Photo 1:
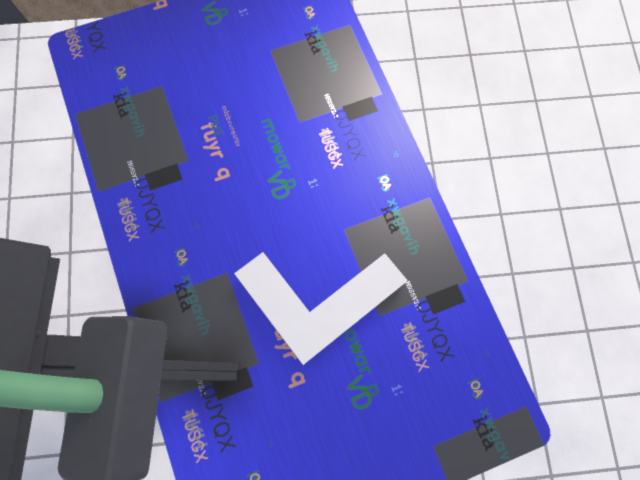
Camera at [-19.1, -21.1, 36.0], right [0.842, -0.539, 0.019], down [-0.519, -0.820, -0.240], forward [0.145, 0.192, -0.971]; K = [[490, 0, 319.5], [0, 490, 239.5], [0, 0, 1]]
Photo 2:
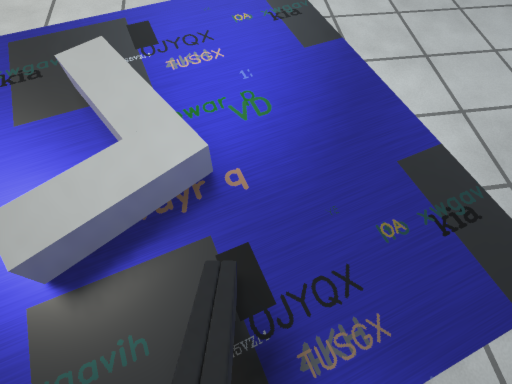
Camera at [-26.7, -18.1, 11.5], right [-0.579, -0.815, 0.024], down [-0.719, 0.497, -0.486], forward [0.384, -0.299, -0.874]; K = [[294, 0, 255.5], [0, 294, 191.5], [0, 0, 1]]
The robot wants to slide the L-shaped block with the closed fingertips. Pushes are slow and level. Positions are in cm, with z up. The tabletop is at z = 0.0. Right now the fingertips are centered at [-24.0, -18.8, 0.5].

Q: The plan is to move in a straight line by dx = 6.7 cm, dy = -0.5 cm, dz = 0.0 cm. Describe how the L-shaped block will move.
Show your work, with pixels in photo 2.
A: The push goes from [221, 275] to [153, 149].
In photo 2, it goes mostly up.
The center of mass is at [116, 143]. Projected to the push's height, it's at [120, 149].
The push's line passes right of the center of mass.
Pushing up, right of the center of mass, turns it counterclockwise.
Answer: It slides, and turns counterclockwise by about 15° (seen from above).

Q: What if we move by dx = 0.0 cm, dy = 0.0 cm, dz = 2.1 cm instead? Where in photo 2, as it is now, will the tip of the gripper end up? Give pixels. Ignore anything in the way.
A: [216, 259]
